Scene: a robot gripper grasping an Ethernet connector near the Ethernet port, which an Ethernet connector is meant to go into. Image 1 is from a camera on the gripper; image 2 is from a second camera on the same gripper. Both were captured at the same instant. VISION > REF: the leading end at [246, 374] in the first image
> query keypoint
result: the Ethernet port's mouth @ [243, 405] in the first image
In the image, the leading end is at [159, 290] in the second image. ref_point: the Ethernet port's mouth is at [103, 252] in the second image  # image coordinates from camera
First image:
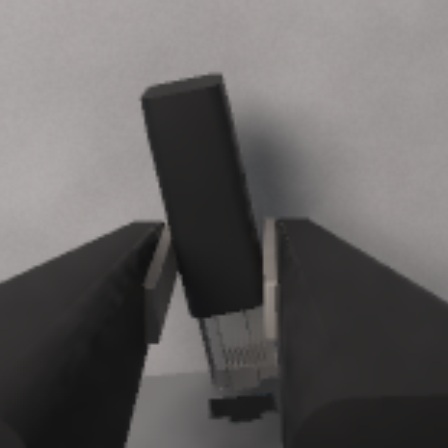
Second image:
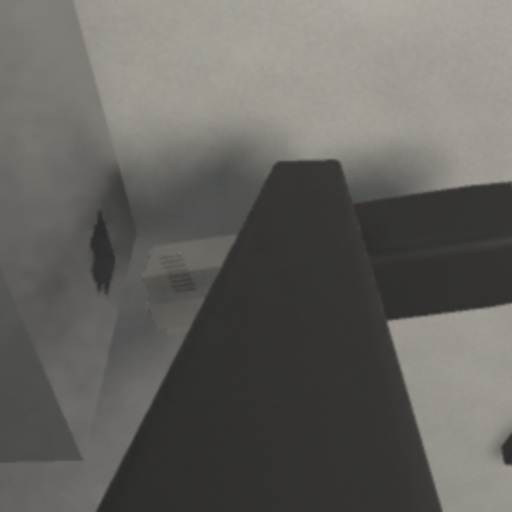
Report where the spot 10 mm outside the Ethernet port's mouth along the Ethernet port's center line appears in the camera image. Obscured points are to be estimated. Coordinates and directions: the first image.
[242, 356]
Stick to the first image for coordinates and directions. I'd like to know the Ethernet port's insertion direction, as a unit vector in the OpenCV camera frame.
[0.01, 0.98, 0.18]
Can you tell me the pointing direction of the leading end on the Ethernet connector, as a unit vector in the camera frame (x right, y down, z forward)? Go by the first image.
[0.18, 0.96, 0.22]
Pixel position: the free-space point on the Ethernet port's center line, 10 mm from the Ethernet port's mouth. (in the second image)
[167, 250]
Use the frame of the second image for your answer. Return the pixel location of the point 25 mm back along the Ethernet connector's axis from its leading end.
[322, 267]
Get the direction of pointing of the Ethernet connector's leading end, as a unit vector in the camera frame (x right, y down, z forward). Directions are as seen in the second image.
[-0.97, 0.17, 0.15]
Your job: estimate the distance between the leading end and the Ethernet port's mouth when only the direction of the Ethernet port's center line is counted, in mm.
10.0 mm
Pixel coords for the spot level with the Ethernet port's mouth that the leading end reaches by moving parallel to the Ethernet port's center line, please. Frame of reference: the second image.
[92, 292]
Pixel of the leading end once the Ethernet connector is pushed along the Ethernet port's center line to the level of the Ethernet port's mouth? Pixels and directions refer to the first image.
[247, 426]
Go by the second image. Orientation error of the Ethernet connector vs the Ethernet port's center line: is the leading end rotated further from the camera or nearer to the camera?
further
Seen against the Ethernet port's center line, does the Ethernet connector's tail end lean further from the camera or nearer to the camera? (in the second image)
nearer
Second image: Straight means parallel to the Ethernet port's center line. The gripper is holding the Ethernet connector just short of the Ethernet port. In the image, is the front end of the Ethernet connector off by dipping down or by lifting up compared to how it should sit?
down
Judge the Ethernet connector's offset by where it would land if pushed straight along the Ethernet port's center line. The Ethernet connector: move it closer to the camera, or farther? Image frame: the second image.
Farther
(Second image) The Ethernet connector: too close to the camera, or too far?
Too close
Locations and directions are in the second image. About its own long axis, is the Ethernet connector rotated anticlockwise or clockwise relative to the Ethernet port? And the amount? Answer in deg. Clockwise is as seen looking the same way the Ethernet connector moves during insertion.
clockwise, 8 degrees
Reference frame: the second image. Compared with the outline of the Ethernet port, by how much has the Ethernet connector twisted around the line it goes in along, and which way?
Clockwise, 8°.
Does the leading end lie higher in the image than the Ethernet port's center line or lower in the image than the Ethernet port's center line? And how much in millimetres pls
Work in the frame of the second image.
lower, 6.0 mm
